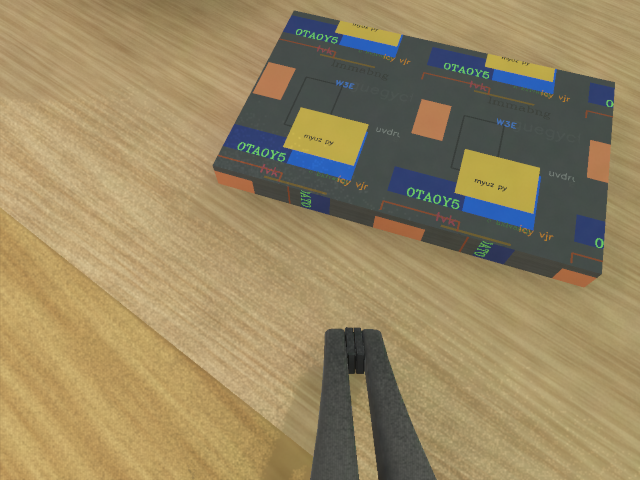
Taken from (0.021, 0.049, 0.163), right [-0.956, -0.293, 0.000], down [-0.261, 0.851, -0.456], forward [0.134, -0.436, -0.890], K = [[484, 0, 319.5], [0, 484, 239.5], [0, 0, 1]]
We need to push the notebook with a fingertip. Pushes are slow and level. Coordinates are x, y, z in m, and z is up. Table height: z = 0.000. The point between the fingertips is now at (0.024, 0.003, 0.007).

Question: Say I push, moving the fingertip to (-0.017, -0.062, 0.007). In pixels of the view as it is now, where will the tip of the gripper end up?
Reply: (502, 207)

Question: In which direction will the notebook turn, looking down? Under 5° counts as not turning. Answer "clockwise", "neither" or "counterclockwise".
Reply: counterclockwise

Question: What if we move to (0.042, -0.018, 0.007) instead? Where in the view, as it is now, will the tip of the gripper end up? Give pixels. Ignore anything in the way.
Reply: (320, 266)

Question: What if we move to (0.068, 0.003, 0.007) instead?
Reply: (227, 299)

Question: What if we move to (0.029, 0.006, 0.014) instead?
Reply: (336, 334)

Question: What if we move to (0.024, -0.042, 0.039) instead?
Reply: (396, 174)

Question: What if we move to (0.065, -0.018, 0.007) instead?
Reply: (259, 248)
